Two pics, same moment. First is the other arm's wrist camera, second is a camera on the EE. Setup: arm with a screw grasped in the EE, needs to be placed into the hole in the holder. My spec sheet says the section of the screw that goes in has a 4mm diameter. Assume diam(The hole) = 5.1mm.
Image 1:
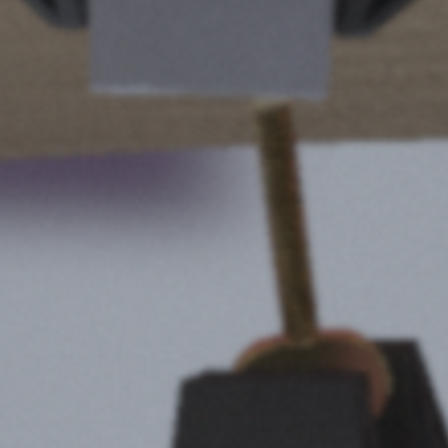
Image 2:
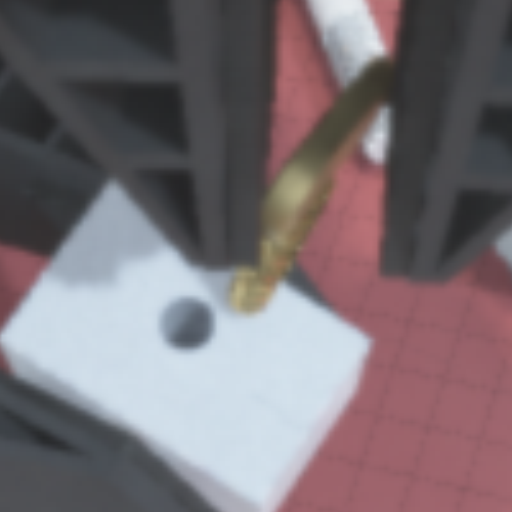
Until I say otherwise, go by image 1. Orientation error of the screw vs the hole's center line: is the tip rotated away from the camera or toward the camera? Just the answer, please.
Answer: toward
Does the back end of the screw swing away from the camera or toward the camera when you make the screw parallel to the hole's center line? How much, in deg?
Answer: toward, 6°
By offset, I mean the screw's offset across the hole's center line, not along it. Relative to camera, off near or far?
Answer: Far
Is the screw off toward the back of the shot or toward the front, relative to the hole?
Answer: Toward the back
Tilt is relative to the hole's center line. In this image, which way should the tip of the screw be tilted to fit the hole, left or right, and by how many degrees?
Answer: Right, 10 degrees
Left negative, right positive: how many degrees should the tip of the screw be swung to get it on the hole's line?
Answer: 10°
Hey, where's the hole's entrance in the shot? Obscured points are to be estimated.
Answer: (222, 78)
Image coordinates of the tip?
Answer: (270, 100)
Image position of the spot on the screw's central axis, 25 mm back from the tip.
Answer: (303, 349)
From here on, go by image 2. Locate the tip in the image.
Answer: (247, 297)
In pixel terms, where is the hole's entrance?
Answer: (187, 323)
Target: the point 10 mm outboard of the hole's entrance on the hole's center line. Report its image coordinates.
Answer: (184, 290)
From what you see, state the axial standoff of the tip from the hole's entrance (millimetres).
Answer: 2.2 mm
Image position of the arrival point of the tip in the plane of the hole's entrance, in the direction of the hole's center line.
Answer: (247, 304)
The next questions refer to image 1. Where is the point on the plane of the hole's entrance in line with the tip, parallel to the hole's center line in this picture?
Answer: (271, 76)
